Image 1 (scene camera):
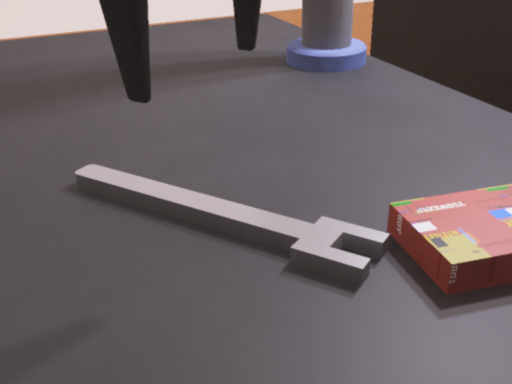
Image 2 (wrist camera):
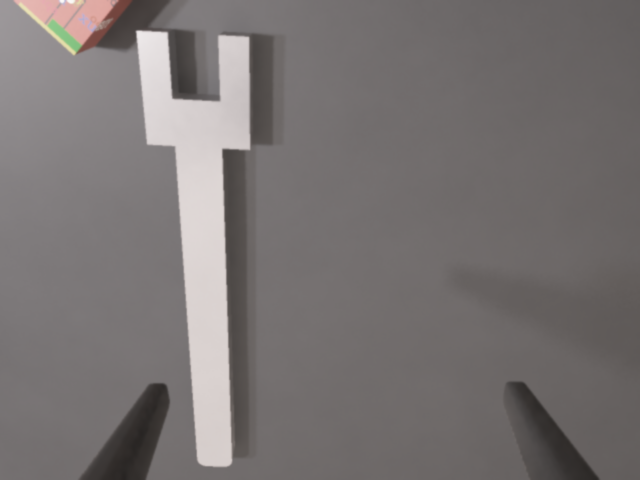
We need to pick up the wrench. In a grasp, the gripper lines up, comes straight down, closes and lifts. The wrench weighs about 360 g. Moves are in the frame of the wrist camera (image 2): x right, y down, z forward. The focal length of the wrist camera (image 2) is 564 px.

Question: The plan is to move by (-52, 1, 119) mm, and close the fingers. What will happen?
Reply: It's held firmly, and lifts cleanly.
